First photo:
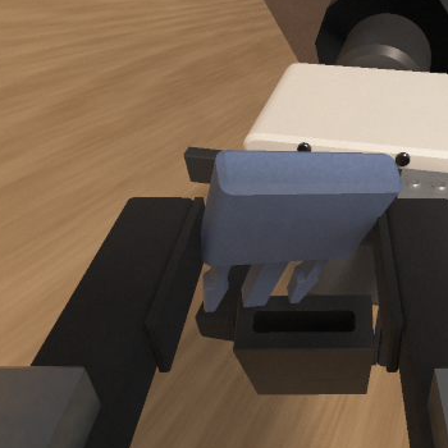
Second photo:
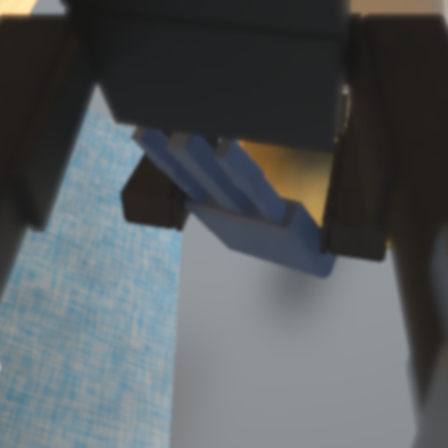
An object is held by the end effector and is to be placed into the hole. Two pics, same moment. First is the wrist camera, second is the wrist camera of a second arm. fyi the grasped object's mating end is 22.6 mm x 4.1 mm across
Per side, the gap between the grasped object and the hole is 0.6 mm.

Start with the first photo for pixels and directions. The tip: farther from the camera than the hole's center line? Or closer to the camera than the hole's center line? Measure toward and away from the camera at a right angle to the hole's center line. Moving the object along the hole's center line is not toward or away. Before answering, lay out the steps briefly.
The first photo: tip at (252, 298), hole at (304, 321)
The second photo: tip at (180, 137), hole at (232, 101)
Let g be the gap along the axis, d the offset away from the first photo's camera, and s the offset to the right in the first photo
s ≈ -9.7 mm
In the first photo it looks 6.8 mm out along the axis: 0.37 g + 0.92 d + 0.1 s = 6.8
In the second photo it looks 4.5 mm out along the axis: 0.57 g + 0.65 d + 0.5 s = 4.5
Solving: g = 12.5 mm, d = 3.4 mm
=> Farther

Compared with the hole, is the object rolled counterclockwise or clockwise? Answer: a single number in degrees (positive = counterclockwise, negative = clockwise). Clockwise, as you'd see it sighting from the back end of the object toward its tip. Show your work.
Across its tip, its midline runs from (203, 302) to (297, 293)
Matched to the hole, that would run from (203, 292) to (298, 304)
So it's rolled about 13° counterclockwise
=> 13

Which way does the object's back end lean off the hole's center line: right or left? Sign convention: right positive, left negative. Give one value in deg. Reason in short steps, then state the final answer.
Tip at (252, 298)
30 mm back along its center line: (286, 229)
If it were straight, that would be at (224, 222)
The difference has a component of 58.0 px right
At about 6.2 px/mm, that's 58.0 / 6.2 = 9.4 mm
Its back end leans asin(9.4 / 30) = 18° that way, so its tip points left
=> 18

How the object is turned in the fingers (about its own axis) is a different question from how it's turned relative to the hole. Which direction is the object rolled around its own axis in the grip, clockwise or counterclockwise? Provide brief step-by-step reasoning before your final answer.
Across its tip, its midline runs from (203, 302) to (297, 293)
Square in the fingers, that would run from (203, 292) to (298, 304)
So it's rolled about 13° counterclockwise
=> Counterclockwise

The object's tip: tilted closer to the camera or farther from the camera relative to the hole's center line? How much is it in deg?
7° farther

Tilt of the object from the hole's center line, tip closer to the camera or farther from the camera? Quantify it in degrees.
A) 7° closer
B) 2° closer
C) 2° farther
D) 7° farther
D

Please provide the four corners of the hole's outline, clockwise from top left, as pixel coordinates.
(254, 311), (354, 310), (355, 331), (252, 332)

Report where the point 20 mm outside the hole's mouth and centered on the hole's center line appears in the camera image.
(297, 284)

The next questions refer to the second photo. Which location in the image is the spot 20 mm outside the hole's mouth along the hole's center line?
(243, 165)

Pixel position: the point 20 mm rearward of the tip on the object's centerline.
(230, 192)

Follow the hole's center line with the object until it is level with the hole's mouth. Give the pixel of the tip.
(166, 94)

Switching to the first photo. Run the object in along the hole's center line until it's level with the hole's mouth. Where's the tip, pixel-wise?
(260, 320)
